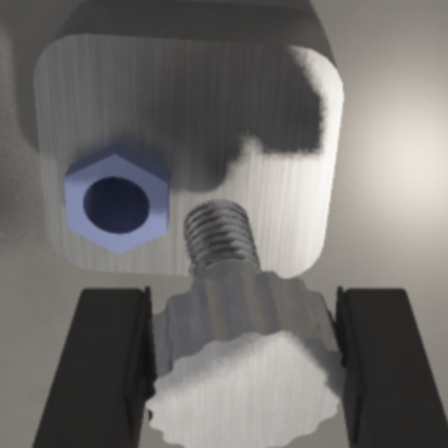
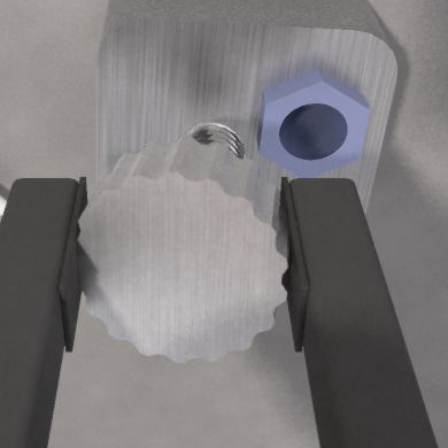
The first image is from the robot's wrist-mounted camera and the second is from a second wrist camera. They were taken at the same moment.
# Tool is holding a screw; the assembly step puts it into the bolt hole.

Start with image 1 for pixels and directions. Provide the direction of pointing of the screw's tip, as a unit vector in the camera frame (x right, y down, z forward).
[-0.16, -0.63, 0.76]
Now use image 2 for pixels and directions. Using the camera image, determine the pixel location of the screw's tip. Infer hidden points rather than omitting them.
(212, 151)
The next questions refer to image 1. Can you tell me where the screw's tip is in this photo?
(215, 223)
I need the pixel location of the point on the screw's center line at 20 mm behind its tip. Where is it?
(227, 285)
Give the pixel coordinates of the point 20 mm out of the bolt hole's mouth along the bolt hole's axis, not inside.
(102, 252)
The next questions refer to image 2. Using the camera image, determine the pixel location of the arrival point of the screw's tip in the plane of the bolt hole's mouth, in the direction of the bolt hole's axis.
(211, 132)
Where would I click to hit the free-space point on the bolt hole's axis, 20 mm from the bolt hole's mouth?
(326, 183)
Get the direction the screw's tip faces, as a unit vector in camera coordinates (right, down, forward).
[0.16, -0.33, 0.93]
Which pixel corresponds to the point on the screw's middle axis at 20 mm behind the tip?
(200, 192)
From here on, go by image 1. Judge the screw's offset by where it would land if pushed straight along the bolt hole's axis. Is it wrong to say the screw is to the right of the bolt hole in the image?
No
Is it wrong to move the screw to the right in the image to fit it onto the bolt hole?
Yes
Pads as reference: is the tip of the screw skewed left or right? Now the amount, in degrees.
9° left
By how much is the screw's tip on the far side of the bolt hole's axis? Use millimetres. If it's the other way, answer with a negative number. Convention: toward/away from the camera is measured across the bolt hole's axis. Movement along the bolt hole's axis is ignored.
-5.1
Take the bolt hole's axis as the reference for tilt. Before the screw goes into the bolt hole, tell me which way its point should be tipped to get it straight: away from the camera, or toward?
Away
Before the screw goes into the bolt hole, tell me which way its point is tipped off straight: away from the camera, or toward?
Toward
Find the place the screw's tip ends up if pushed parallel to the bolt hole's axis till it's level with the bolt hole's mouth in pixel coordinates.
(216, 205)
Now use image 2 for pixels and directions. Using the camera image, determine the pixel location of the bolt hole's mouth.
(313, 132)
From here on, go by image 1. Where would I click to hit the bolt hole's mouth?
(116, 206)
